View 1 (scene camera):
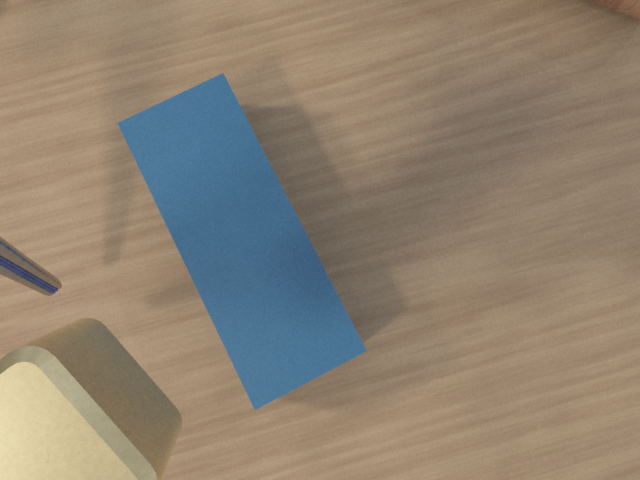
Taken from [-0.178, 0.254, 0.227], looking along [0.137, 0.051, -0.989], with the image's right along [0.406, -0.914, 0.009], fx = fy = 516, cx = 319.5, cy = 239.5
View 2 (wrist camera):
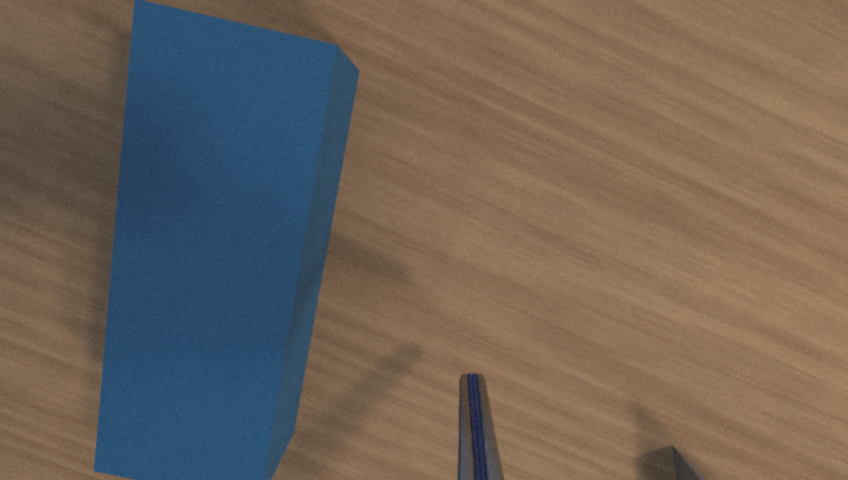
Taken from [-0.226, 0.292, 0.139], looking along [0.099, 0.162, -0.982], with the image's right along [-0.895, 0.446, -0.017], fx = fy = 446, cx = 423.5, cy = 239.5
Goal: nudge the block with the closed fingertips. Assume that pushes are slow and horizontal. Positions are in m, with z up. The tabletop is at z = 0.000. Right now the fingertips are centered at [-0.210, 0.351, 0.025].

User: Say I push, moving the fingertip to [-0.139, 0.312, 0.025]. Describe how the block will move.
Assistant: It slides, and turns clockwise by about 25° (seen from above).
